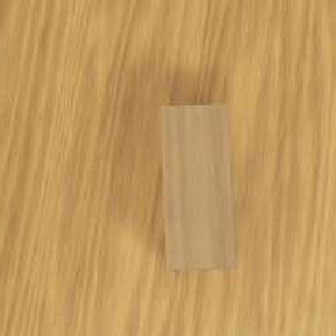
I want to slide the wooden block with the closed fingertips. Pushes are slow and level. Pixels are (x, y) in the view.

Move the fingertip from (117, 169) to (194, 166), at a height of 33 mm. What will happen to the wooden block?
It slides, and turns clockwise by about 30° (seen from above).
